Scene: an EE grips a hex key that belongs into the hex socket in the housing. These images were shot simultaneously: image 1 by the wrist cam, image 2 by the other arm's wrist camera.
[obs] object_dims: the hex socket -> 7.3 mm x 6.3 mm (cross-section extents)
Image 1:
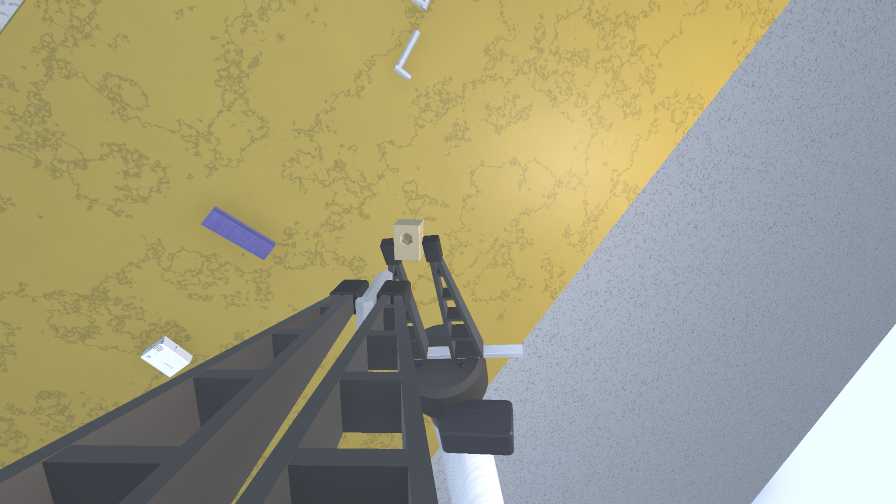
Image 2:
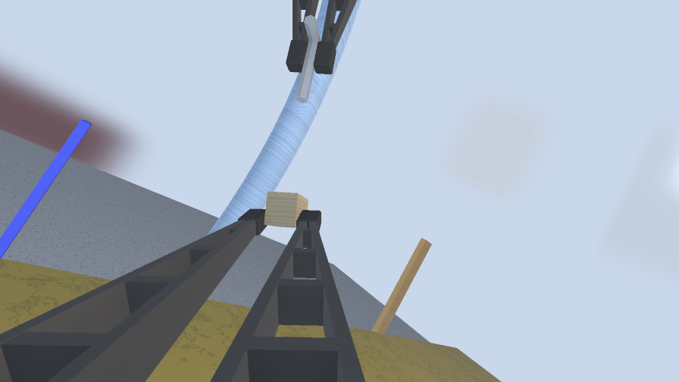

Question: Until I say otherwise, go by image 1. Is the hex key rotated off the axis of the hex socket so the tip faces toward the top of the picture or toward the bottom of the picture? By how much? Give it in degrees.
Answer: down, 6°
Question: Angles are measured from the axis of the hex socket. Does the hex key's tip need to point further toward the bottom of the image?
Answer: No
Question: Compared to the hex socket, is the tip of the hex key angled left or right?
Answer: Left.
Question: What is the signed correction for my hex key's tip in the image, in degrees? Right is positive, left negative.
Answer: 5°
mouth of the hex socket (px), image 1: (406, 239)
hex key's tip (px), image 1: (385, 276)
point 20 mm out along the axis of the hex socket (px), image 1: (399, 249)
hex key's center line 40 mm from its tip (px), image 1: (365, 309)
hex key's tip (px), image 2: (301, 99)
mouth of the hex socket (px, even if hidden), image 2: (290, 196)
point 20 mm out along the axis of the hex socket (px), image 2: (294, 159)
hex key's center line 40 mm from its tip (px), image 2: (315, 39)
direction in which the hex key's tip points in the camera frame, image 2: [-0.16, 0.96, -0.24]
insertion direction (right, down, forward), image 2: [-0.07, 0.99, -0.15]
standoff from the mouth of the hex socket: 53.2 mm
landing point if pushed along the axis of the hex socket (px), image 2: (291, 196)
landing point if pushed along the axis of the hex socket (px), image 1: (408, 241)
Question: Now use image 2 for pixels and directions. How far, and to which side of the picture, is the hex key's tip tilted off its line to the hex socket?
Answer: 6° to the left
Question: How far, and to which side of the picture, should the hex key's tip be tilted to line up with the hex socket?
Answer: 6° to the right
